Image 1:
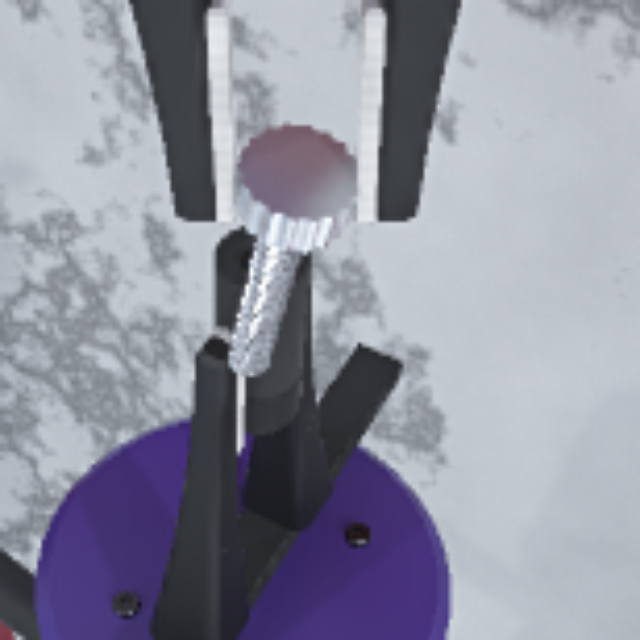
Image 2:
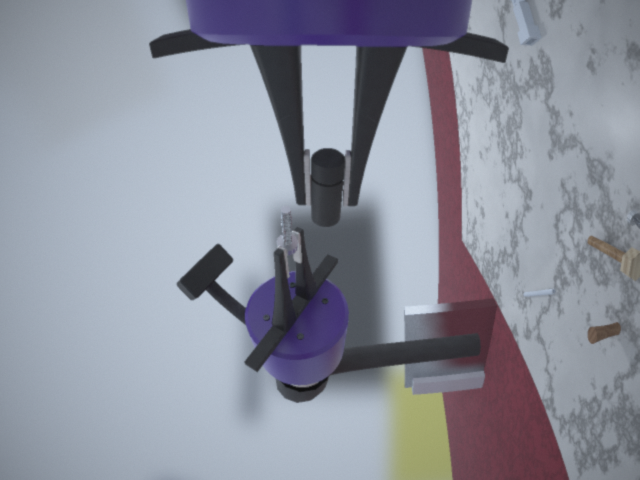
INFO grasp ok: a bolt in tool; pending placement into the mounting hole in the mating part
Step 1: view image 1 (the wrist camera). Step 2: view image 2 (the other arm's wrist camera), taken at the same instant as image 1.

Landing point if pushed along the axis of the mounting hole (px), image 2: (285, 202)
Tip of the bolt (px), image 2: (285, 209)
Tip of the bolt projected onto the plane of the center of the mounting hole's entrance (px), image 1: (247, 382)

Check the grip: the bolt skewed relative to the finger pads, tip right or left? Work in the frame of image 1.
Left
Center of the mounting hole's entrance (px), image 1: (261, 256)
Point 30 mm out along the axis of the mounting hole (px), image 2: (323, 258)
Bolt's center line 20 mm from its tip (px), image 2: (286, 232)

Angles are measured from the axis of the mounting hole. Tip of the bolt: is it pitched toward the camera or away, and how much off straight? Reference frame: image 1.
Away, 7°

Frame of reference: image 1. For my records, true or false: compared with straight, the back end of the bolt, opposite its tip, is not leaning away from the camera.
True
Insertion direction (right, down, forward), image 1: [-0.05, 0.62, 0.78]

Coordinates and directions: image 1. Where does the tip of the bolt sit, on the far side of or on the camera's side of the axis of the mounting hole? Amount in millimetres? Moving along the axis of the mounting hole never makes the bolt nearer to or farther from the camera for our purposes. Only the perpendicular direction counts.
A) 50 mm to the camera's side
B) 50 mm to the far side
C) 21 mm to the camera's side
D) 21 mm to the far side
C

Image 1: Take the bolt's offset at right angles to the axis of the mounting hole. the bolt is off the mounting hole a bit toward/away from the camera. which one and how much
toward, 21 mm
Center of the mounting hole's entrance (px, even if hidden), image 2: (325, 217)

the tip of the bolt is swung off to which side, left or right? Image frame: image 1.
left

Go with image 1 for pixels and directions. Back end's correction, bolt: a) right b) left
b
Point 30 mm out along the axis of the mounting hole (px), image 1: (268, 76)
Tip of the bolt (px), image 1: (248, 359)
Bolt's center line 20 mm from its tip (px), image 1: (275, 261)

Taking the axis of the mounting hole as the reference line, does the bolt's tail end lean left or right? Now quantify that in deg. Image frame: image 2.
2° left
